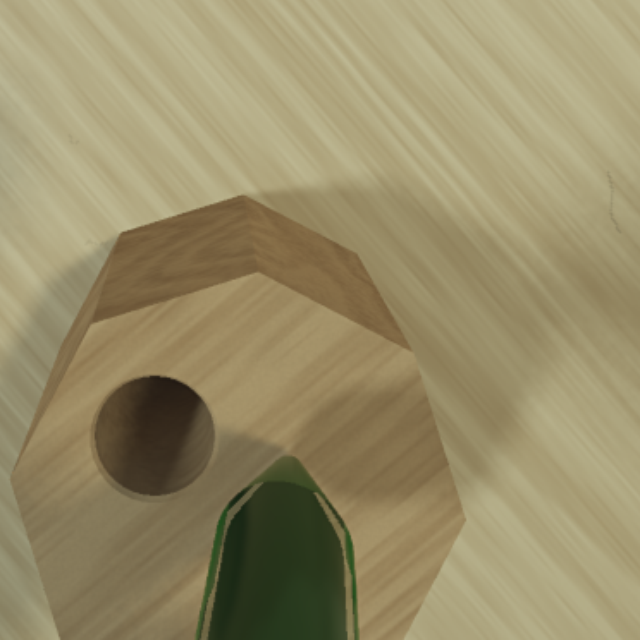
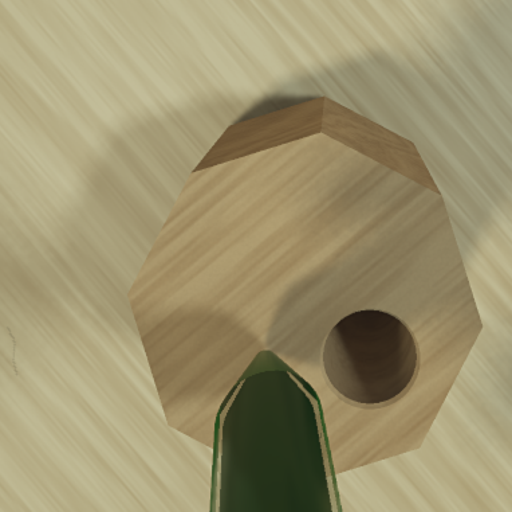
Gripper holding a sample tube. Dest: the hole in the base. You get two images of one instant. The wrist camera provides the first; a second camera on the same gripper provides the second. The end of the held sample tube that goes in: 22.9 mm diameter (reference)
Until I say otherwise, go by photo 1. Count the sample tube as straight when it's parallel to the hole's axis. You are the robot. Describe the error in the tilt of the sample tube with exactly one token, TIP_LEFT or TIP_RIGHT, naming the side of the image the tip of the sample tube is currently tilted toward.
TIP_RIGHT
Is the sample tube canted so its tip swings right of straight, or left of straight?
Right
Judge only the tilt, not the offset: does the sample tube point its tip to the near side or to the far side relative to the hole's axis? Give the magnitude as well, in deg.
Far side, 1 degree
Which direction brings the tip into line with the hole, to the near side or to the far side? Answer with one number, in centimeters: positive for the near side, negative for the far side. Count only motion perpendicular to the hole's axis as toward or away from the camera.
0.38
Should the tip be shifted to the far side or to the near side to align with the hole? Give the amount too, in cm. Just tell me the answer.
Near side, 0.38 cm
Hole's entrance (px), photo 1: [154, 438]
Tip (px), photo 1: [289, 470]
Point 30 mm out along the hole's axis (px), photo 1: [142, 557]
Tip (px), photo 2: [265, 361]
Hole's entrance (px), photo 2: [370, 358]
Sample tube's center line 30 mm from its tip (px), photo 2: [272, 461]
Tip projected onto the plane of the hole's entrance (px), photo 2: [267, 347]
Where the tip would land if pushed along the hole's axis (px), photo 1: [285, 452]
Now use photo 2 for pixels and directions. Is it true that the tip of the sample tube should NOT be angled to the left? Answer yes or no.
yes
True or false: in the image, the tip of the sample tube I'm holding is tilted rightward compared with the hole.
False
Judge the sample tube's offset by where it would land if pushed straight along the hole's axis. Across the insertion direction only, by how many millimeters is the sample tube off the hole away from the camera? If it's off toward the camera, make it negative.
-1.7 mm
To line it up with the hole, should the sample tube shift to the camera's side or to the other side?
the other side
